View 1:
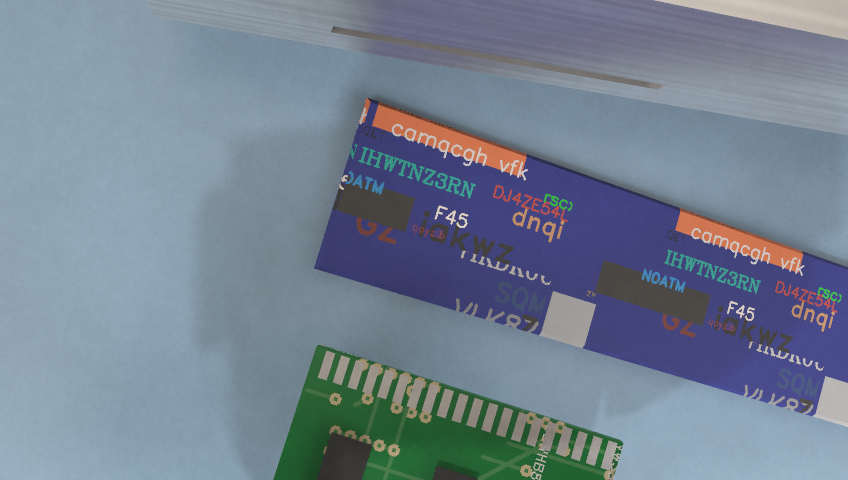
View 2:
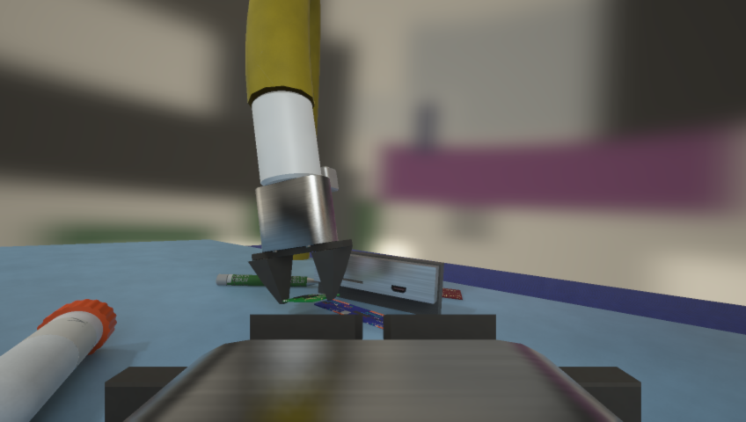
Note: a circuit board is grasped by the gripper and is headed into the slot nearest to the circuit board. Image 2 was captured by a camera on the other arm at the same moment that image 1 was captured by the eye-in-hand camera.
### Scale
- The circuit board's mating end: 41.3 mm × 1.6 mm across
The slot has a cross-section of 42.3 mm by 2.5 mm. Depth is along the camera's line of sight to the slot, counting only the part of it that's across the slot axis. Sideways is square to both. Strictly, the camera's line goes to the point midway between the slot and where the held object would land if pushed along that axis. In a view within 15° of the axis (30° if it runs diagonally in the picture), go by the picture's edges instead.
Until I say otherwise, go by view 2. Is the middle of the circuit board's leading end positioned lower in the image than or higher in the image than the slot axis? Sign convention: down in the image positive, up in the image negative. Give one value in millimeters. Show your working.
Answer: Leading end at (323, 294), slot at (345, 279)
Gap along the axis ≈ 41.6 mm
Pushed straight in, it lands at (346, 286)
Its miss has a component of 7.0 px down in the image
Scale that way ≈ 0.95 px/mm
Offset = 7.0 / 0.95 = 7.4 mm
Answer: 7.4

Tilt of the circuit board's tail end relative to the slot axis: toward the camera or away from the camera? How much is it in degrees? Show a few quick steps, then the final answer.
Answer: Leading end at (323, 294)
30 mm back along its center line: (297, 300)
If it were straight, that would be at (303, 302)
The difference has a component of 5.0 px away from the camera
At about 0.92 px/mm, that's 5.0 / 0.92 = 5.4 mm
Its tail end leans asin(5.4 / 30) = 10° that way, so its leading end points toward the camera
Answer: 10 degrees away

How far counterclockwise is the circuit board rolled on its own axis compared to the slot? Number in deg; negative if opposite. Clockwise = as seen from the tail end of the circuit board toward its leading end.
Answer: 13

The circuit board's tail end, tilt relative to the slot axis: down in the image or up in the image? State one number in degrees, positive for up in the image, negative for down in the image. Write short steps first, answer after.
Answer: Leading end at (323, 294)
30 mm back along its center line: (297, 300)
If it were straight, that would be at (303, 302)
The difference has a component of 3.1 px up in the image
At about 1.2 px/mm, that's 3.1 / 1.2 = 2.6 mm
Its tail end leans asin(2.6 / 30) = 5° that way, so its leading end points down in the image
Answer: 5
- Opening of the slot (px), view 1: (505, 59)
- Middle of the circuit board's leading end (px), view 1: (469, 392)
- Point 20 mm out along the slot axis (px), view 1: (488, 223)
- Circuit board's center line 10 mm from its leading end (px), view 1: (446, 467)
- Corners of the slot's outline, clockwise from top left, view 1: (333, 26), (667, 85), (656, 89), (330, 32)
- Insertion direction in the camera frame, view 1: [0.11, -0.99, 0.03]
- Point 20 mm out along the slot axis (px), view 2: (335, 282)
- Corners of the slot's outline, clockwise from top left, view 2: (329, 275), (362, 281), (362, 283), (329, 277)
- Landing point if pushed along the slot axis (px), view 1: (503, 75)
